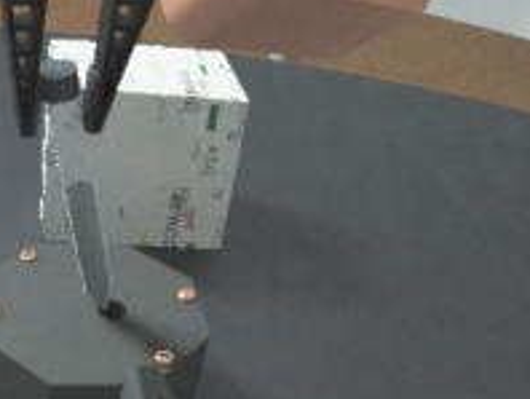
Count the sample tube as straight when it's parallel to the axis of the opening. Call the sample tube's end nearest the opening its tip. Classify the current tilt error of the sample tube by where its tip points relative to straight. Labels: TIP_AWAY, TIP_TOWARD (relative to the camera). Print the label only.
TIP_AWAY

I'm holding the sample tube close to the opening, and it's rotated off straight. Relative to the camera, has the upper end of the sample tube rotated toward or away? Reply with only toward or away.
toward

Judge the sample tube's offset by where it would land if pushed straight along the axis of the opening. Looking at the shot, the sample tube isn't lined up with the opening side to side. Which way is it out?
Left

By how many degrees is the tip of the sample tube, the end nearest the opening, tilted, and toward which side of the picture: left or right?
11.8° to the right

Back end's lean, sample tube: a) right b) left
b

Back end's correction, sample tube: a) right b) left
a
